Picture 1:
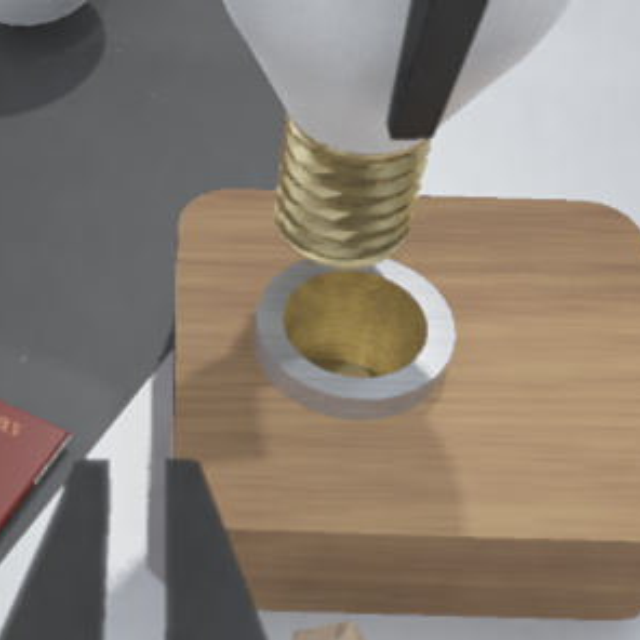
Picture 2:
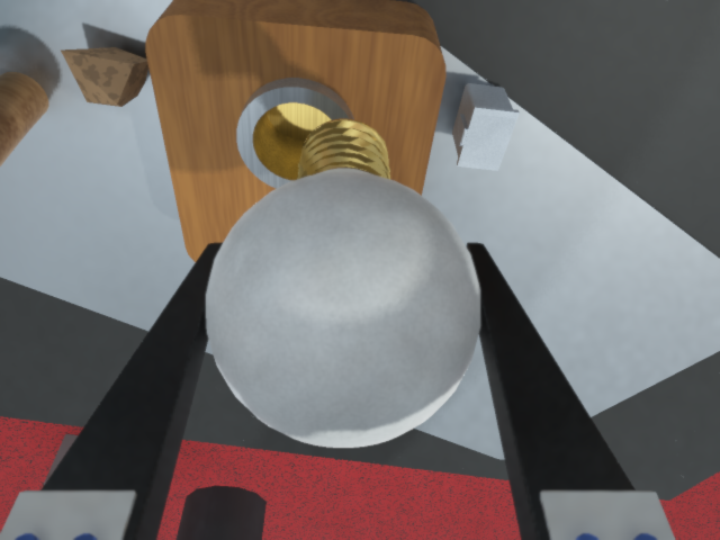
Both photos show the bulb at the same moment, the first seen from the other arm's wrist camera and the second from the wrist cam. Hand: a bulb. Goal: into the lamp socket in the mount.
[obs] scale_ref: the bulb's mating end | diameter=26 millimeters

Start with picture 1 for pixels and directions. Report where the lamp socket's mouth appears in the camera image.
(355, 322)
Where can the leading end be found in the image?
(340, 225)
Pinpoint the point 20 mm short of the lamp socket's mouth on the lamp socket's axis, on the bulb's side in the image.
(374, 242)
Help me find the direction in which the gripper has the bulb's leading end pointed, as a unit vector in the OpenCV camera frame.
[-0.02, 0.57, 0.82]
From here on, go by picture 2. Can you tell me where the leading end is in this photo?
(344, 156)
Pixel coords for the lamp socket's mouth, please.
(297, 144)
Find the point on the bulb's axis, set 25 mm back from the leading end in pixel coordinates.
(344, 208)
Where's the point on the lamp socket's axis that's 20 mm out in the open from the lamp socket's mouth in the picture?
(290, 181)
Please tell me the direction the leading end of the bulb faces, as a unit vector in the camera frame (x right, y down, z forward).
[-0.02, -0.70, 0.72]
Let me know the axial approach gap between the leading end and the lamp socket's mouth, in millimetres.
10
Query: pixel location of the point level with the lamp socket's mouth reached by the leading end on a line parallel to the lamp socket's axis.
(344, 138)
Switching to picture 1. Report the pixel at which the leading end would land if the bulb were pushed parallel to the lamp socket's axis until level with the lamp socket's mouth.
(332, 266)
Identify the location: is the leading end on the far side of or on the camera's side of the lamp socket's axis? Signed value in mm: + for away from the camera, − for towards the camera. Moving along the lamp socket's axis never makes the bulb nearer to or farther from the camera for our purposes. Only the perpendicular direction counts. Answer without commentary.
14
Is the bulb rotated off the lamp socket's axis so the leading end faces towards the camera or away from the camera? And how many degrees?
1° towards
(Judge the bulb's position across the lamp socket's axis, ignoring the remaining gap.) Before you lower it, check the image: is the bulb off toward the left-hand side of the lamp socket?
Yes
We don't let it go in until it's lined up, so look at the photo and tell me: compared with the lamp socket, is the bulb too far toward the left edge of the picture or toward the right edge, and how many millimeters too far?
Toward the left edge, 7 mm
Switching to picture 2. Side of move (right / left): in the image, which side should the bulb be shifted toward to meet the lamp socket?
Left
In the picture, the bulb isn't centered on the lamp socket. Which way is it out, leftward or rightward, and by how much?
Rightward, 14 mm
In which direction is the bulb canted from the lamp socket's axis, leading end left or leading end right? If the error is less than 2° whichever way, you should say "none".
none
